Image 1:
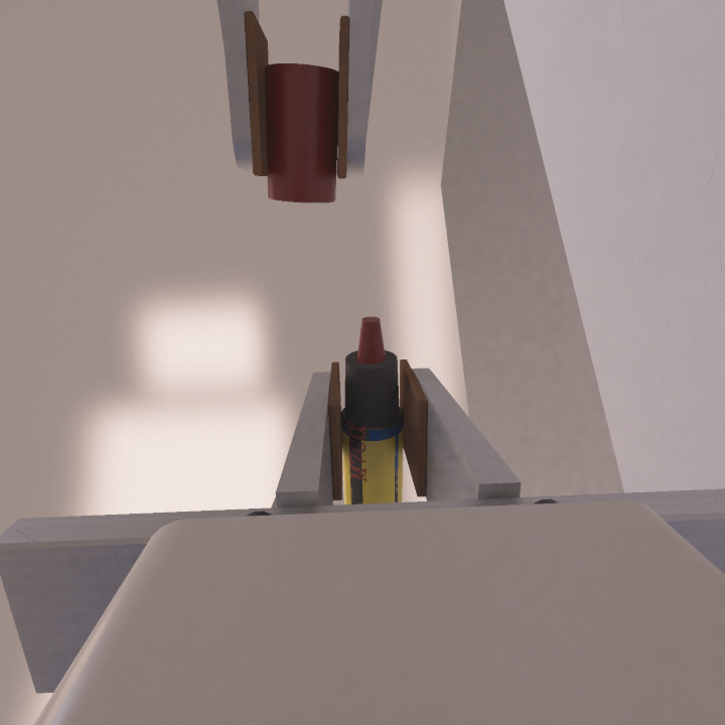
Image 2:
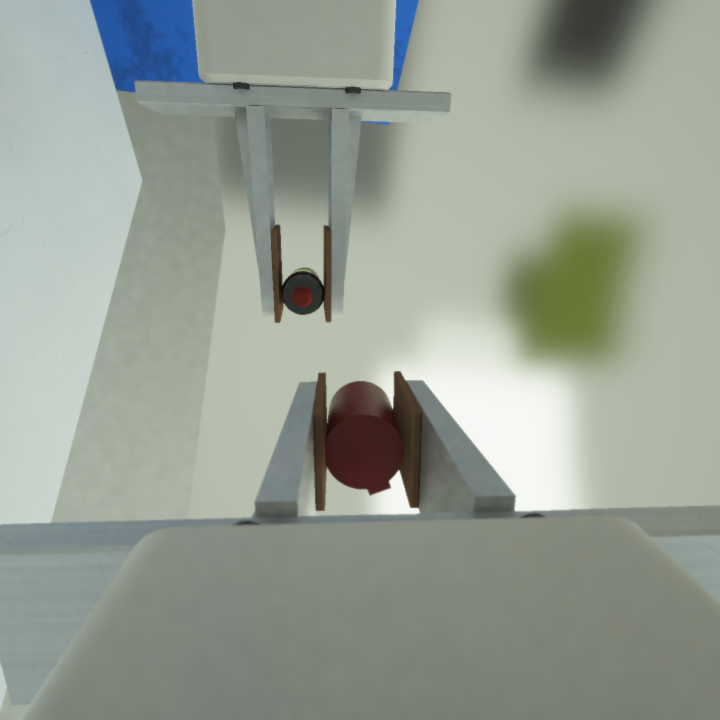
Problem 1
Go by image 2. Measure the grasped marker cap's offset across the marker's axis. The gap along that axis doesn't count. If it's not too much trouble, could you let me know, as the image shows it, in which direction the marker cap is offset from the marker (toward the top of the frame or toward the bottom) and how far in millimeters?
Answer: Toward the bottom of the frame, 31 mm

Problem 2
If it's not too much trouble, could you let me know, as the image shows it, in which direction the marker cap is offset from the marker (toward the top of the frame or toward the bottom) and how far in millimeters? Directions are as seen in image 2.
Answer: Toward the bottom of the frame, 31 mm

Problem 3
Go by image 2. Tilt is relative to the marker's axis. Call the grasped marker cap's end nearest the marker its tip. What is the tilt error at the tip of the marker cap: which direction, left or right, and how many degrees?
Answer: Right, 4.7°

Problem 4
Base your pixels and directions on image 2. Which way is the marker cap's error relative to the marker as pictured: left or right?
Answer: Right

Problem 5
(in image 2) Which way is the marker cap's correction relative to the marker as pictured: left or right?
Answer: Left

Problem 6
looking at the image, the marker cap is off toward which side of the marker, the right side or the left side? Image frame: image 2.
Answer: the right side
